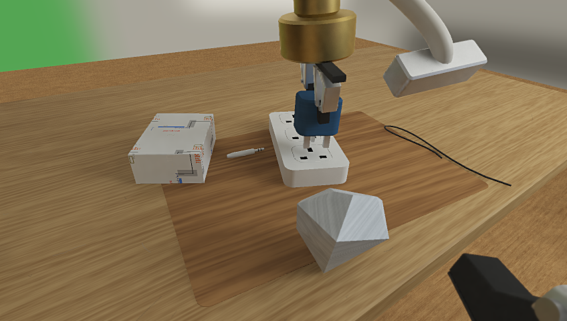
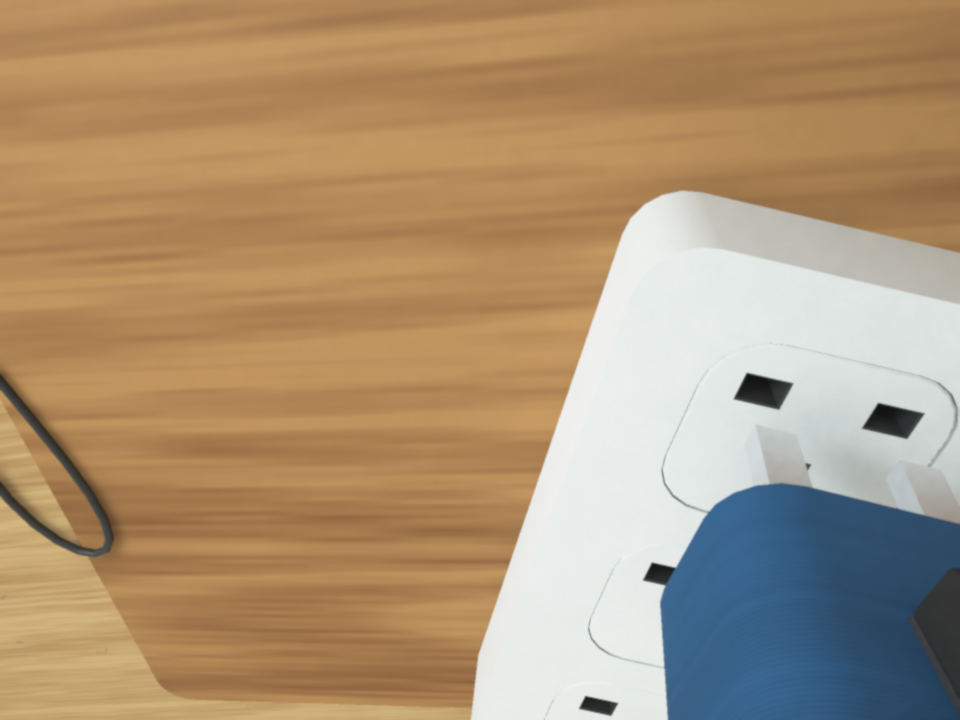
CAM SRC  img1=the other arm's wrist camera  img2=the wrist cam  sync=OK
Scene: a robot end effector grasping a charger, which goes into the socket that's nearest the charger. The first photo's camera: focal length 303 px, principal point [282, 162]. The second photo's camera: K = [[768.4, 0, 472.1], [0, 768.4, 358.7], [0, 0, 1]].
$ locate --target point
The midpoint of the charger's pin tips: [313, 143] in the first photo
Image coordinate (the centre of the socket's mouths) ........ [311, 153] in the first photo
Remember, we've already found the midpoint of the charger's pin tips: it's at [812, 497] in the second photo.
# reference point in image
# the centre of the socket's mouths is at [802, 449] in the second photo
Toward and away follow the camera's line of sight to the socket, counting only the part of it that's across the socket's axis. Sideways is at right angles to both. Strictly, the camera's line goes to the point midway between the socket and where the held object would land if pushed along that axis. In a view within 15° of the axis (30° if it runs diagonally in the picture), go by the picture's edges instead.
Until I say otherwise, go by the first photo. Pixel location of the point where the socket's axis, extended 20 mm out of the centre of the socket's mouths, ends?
[312, 137]
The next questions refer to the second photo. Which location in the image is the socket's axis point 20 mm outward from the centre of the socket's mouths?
[836, 536]
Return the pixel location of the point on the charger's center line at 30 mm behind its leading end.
[863, 668]
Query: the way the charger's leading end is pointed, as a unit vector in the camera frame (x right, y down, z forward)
[0.14, -0.58, 0.80]
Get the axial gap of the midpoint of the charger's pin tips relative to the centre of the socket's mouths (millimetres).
12.0 mm
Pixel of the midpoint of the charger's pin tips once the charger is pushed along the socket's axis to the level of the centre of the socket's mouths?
[793, 447]
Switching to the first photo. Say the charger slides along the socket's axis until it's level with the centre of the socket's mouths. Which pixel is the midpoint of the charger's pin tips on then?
[312, 152]
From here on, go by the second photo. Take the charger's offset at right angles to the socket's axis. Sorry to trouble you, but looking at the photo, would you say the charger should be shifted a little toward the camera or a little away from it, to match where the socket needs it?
away
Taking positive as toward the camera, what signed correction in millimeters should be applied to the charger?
-0.9 mm
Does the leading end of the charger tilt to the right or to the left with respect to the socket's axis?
Right
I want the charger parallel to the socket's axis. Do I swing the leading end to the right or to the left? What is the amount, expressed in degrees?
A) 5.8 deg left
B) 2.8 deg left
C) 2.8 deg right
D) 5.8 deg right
B
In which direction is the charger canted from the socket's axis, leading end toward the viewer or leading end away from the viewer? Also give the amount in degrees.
Toward, 0.8 deg
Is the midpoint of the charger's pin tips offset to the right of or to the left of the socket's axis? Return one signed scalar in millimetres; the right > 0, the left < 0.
-1.2
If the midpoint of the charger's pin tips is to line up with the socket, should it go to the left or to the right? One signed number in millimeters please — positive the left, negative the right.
-1.2
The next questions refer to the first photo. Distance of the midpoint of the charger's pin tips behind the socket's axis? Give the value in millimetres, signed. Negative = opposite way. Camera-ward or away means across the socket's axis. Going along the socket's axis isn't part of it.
0.5
